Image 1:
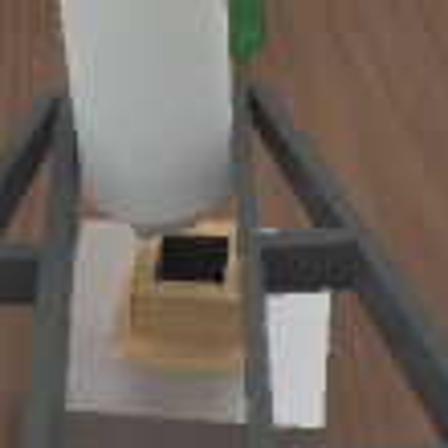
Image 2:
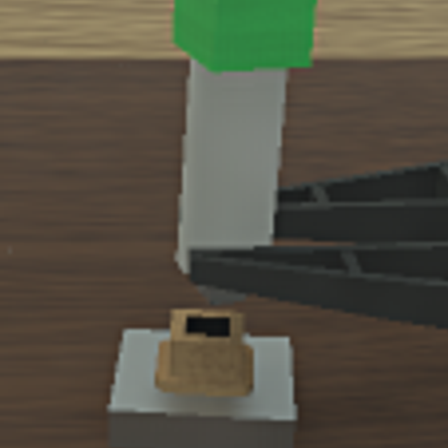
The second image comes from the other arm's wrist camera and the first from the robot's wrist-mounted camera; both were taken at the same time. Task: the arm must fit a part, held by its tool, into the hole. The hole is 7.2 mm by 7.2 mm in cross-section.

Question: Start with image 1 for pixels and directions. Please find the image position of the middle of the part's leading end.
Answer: (161, 217)
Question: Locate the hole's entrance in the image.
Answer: (192, 258)
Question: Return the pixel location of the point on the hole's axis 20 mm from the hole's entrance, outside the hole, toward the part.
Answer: (189, 100)
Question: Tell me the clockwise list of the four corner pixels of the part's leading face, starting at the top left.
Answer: (128, 207), (178, 194), (195, 227), (143, 241)
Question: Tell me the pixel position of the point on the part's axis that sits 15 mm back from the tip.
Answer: (150, 95)
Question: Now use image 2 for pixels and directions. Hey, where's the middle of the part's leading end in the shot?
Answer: (220, 295)
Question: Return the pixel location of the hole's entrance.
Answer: (207, 326)
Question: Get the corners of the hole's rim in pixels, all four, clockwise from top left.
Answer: (186, 315), (230, 317), (229, 337), (184, 334)
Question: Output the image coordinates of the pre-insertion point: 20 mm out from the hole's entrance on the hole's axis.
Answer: (214, 210)
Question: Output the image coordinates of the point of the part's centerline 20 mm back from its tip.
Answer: (230, 178)
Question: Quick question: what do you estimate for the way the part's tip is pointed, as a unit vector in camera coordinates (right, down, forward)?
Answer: [-0.07, 0.97, 0.22]
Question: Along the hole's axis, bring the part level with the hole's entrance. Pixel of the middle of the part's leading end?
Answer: (218, 334)
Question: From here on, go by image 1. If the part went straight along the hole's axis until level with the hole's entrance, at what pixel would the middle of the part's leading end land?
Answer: (163, 267)
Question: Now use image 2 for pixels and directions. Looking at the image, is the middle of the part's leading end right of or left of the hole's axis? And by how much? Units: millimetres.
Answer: right, 2 mm
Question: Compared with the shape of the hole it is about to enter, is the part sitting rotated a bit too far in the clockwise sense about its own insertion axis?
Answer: No
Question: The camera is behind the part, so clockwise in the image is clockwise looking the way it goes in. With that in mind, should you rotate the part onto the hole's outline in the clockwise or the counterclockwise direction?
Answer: Rotate it in the clockwise direction.
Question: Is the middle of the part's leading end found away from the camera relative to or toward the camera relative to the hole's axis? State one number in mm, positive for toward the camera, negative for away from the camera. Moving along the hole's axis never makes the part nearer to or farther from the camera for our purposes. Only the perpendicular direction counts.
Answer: 3
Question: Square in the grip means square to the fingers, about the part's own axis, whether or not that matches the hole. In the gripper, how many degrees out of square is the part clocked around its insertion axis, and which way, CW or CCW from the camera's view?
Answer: 17° CCW
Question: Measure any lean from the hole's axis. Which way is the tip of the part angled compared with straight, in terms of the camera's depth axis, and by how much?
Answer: Away from the camera, 2°
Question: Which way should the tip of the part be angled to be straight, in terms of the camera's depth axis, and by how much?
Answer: Toward the camera, 2°
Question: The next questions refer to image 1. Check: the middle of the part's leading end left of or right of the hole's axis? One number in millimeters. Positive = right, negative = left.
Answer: -3
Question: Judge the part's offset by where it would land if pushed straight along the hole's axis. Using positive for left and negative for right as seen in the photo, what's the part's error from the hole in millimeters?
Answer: +3 mm
